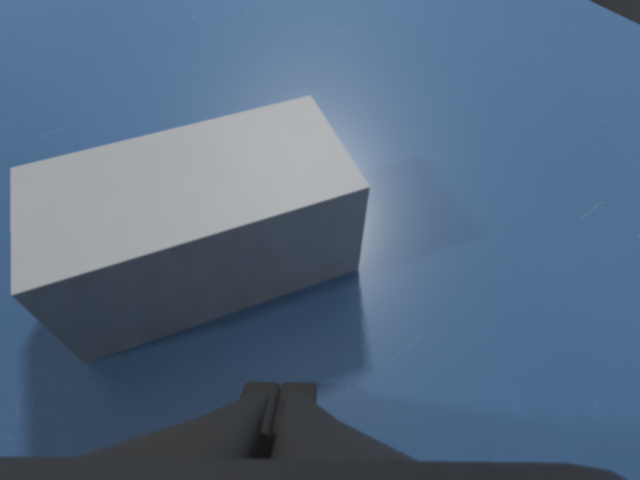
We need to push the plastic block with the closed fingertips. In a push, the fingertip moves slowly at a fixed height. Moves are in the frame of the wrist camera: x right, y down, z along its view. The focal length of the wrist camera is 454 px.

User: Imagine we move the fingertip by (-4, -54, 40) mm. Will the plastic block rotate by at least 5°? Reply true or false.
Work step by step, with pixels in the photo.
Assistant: The push goes from (280, 400) to (280, 211).
In the photo, it goes mostly up.
The center of mass is at (202, 223). Projected to the push's height, it's at (210, 249).
The push's line passes right of the center of mass.
Pushing up, right of the center of mass, turns it counterclockwise.
Answer: true

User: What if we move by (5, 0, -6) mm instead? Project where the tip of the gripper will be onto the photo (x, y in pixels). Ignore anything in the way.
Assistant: (296, 409)
